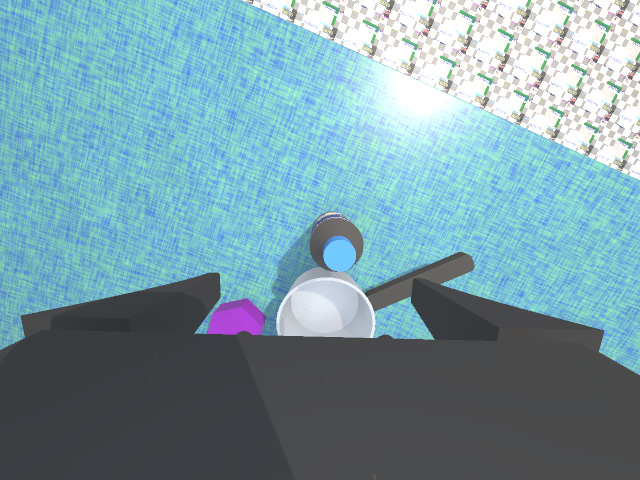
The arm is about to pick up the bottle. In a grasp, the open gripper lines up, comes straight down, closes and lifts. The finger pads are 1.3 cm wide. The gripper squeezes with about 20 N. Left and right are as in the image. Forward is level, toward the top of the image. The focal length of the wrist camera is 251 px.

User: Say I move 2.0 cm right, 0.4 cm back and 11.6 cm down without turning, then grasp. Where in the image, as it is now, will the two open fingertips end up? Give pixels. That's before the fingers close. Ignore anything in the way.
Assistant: (287, 244) and (388, 247)

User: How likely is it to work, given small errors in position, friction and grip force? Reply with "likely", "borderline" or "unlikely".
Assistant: likely
